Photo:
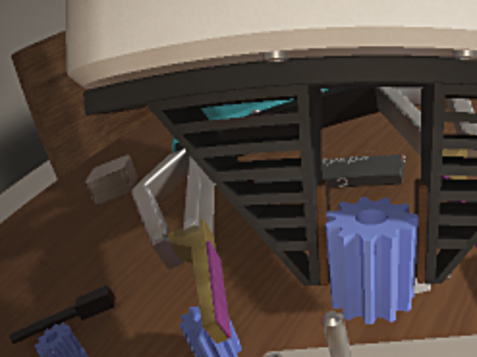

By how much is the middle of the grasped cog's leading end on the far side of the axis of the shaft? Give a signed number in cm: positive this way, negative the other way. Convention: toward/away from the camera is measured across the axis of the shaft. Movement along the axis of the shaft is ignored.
-0.61

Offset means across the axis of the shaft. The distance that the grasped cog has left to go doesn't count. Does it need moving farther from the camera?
Yes.

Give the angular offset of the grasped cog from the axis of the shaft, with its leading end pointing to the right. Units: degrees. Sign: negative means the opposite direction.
-6.4

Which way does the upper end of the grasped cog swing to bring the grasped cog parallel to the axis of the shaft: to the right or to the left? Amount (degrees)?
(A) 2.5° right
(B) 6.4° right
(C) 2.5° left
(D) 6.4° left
D

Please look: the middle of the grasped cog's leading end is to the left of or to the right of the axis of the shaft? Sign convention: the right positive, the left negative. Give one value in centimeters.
1.11

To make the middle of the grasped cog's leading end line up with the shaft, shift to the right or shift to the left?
Left
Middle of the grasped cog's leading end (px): (372, 297)
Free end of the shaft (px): (331, 314)
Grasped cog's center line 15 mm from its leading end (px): (371, 245)
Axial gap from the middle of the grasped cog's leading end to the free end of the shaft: 0.81 cm
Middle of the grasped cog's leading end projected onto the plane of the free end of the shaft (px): (376, 321)
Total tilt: 6.4°
